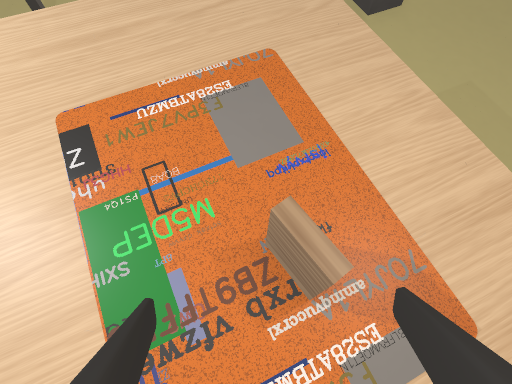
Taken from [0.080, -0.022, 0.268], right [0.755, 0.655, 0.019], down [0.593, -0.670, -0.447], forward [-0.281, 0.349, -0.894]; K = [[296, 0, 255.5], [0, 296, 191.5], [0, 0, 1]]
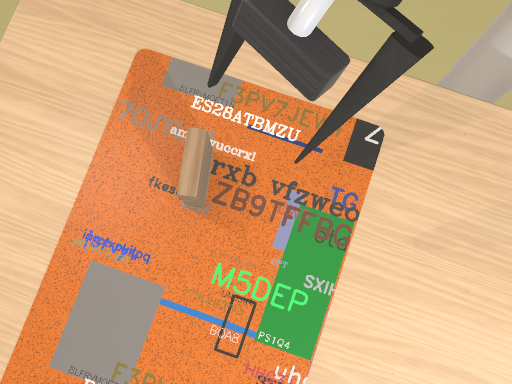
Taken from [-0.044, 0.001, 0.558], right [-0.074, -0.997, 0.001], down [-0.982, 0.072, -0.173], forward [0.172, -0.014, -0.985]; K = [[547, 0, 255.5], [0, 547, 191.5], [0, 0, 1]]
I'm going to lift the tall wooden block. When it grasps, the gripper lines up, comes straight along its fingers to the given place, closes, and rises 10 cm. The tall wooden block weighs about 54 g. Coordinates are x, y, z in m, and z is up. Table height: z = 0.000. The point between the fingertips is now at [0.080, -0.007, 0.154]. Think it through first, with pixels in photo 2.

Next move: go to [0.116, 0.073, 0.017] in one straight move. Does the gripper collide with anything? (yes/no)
Path of the gripper's tip: [254, 122] to [173, 134]
Height above the table: 0.154 m to 0.017 m
After 0.150 m, a finger hits the tall wooden block at [208, 163].
Answer: yes
